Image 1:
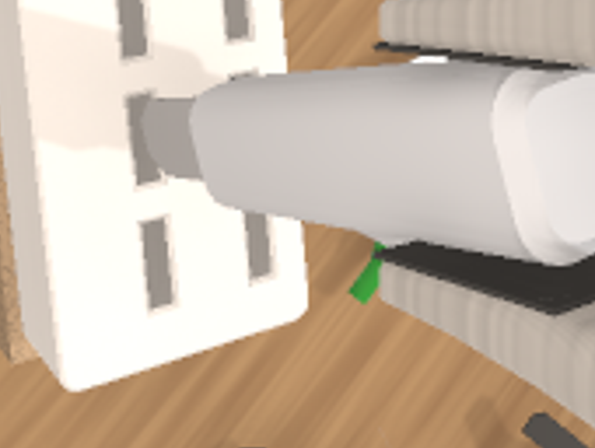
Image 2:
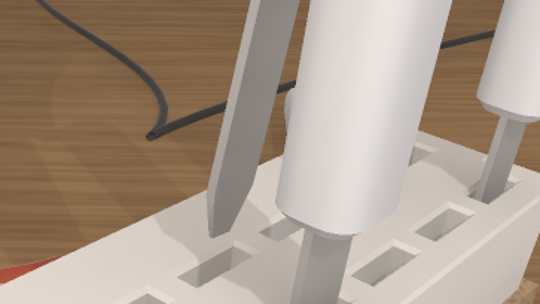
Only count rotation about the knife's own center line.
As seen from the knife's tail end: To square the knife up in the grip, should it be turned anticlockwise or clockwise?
Clockwise

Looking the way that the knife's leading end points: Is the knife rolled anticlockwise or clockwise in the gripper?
Anticlockwise
